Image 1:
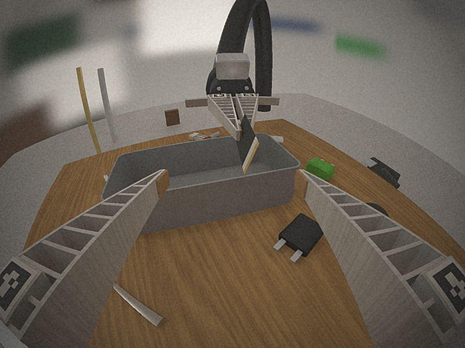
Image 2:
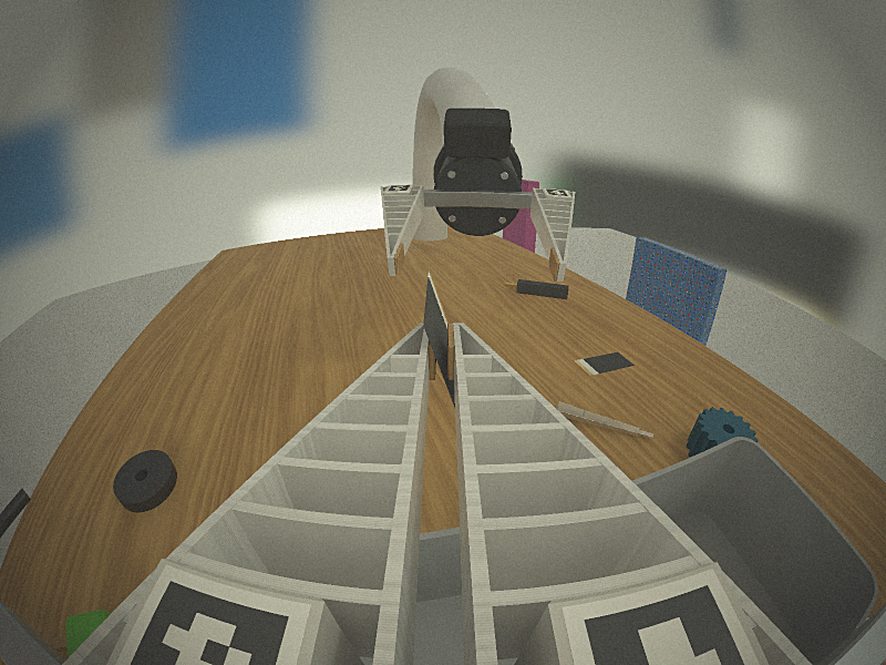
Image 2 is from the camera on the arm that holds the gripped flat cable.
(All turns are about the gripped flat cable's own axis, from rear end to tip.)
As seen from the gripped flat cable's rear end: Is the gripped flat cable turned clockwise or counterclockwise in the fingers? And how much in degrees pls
18.4° counterclockwise
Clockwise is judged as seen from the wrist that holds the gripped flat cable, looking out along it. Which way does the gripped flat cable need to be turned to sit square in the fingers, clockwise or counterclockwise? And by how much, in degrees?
18.4° clockwise
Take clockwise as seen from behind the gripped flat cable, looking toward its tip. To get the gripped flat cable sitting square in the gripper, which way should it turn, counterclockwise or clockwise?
Clockwise
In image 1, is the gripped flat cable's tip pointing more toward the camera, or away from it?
Toward
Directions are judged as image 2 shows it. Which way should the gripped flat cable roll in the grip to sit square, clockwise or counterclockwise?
Clockwise
